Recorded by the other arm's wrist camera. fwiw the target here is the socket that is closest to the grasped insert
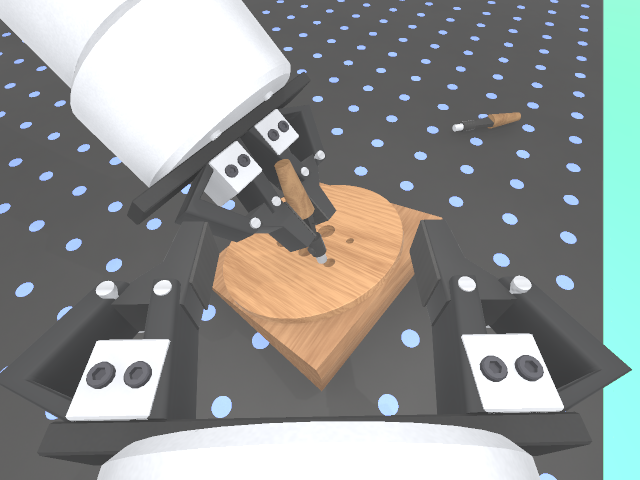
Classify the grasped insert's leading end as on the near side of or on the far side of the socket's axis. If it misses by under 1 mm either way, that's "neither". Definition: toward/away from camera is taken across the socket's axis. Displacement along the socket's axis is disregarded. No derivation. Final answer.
far side
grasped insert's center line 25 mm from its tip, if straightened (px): (310, 227)
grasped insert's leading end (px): (322, 260)
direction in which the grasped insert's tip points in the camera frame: [0.29, 0.71, 0.64]
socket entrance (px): (329, 262)
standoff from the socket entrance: 0.2 mm
